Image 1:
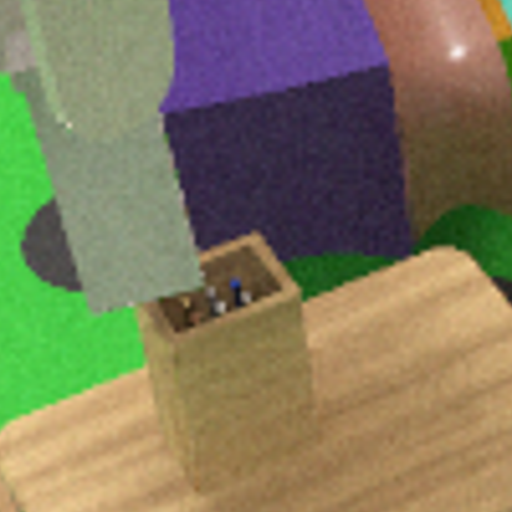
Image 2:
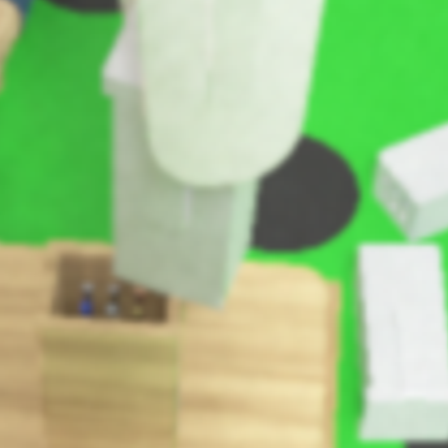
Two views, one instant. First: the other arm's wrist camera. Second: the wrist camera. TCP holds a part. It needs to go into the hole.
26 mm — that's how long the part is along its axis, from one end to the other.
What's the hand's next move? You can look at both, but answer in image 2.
Swing the part's tail end 8° away from the camera, pivoting on its tip. Twist it 15° counterclockwise, as seen from its tail end. Shift the part 0.0064 m left. Then push it straight in.
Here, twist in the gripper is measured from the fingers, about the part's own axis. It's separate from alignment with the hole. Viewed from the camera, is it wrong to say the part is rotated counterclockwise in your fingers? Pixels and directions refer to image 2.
Yes
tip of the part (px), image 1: (144, 281)
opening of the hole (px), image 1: (214, 287)
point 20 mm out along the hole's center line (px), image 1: (183, 121)
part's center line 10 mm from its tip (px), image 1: (119, 192)
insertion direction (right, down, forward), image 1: [0.07, 0.80, 0.60]
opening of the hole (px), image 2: (112, 287)
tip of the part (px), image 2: (181, 262)
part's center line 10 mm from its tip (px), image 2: (185, 193)
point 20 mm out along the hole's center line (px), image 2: (108, 121)
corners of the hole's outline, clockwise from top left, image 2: (59, 251), (173, 259), (166, 325), (50, 316)
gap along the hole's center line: 0.0040 m
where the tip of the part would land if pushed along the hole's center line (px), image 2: (180, 292)
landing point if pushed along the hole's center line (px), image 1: (151, 313)
